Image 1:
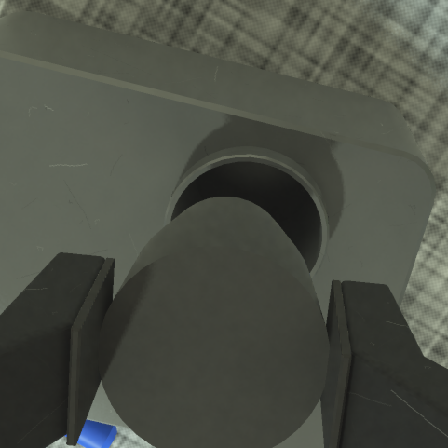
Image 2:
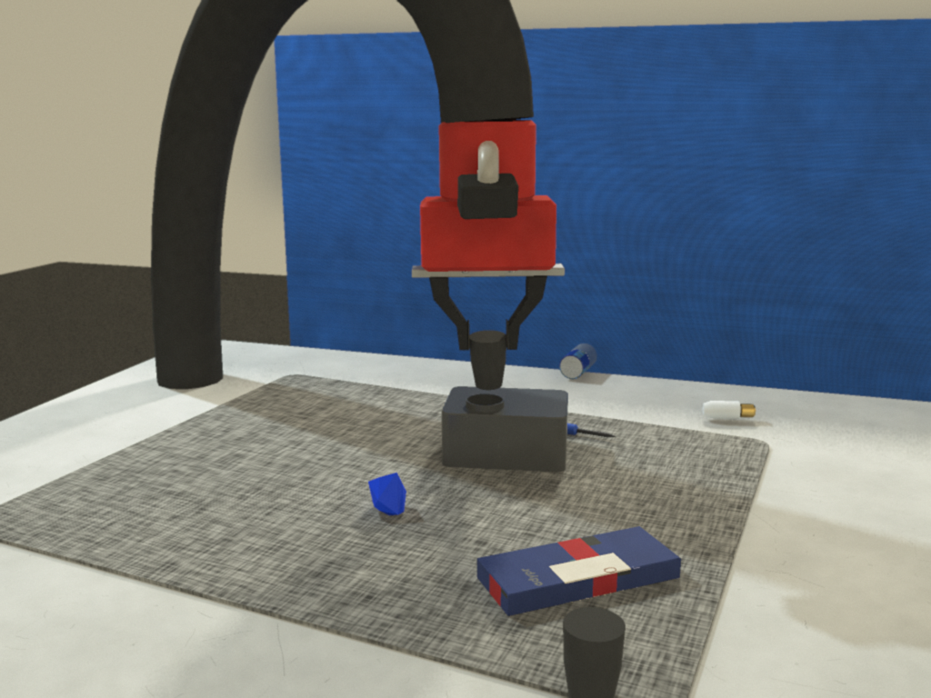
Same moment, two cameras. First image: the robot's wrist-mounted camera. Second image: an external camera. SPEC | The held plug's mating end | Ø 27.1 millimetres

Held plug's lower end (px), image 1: (225, 256)
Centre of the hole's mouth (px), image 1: (246, 234)
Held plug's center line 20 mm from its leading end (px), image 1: (220, 299)
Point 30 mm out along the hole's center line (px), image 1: (236, 308)
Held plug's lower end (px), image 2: (488, 385)
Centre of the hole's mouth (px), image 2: (484, 399)
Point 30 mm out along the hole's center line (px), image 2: (485, 362)
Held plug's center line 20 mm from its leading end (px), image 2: (488, 361)
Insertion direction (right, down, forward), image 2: [0.00, 0.96, 0.26]
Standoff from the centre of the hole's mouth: 12 mm
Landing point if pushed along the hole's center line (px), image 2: (488, 399)
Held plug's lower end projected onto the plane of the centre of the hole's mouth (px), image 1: (230, 231)
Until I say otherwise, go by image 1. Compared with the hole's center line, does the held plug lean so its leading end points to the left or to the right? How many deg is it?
1° left
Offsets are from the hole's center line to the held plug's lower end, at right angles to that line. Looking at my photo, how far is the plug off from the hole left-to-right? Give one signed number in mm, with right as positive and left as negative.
-3 mm
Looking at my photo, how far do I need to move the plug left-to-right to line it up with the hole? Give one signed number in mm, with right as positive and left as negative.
+3 mm
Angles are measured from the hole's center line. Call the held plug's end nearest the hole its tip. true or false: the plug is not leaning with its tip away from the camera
false
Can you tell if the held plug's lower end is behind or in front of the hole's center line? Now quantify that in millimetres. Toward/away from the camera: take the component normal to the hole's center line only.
0 mm
